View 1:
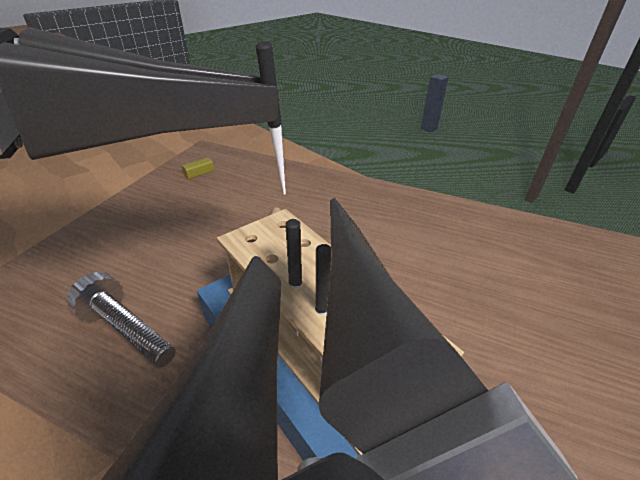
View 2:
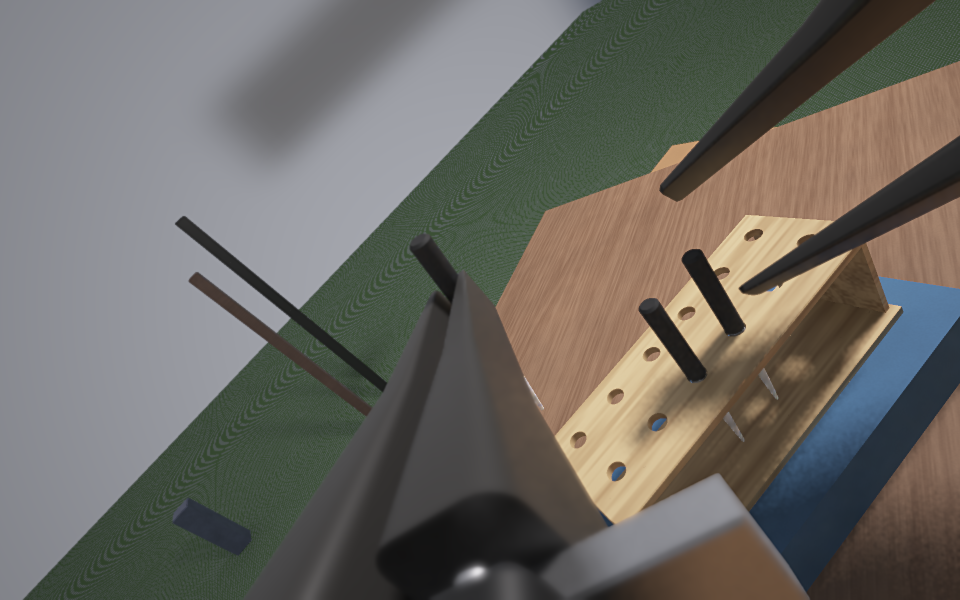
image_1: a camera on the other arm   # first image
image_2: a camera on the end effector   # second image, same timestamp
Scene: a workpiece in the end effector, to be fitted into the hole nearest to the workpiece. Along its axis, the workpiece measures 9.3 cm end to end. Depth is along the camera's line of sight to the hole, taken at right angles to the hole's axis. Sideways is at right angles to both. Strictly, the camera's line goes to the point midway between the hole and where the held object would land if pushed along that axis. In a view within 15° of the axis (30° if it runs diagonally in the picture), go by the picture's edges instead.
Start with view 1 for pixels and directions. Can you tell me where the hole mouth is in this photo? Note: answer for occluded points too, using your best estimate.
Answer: (283, 224)
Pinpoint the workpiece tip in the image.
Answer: (284, 193)
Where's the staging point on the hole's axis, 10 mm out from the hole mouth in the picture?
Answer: (282, 212)
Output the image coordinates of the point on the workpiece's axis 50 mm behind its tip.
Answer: (274, 125)
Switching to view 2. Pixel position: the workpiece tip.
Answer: (542, 408)
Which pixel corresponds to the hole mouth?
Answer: (578, 439)
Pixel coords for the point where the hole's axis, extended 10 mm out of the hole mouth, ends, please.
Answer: (565, 427)
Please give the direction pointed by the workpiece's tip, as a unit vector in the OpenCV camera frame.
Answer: [0.49, 0.69, 0.54]
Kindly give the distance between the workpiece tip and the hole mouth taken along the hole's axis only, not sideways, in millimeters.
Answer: 23.0 mm
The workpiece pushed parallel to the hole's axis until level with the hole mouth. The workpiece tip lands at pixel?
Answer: (571, 438)
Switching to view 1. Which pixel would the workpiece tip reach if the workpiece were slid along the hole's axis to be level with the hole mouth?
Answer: (286, 222)
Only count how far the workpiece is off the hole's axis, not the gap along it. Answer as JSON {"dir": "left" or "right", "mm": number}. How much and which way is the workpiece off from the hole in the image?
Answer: {"dir": "right", "mm": 2.3}
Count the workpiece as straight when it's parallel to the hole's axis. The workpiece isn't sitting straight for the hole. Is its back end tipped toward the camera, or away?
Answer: Toward
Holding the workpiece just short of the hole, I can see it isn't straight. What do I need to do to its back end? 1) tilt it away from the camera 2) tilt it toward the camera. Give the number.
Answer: 1
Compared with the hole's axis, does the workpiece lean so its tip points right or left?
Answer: Right
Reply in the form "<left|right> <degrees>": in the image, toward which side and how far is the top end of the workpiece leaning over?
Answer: left 4
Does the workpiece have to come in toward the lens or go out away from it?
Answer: in
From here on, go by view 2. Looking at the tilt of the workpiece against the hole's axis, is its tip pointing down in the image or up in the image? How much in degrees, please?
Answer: Down, 6 degrees
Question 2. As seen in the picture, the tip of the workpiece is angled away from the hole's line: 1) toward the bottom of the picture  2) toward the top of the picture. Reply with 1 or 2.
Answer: 1
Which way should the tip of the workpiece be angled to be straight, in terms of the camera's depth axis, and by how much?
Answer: Toward the camera, 7°
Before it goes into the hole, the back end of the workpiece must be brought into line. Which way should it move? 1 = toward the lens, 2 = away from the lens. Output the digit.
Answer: 2
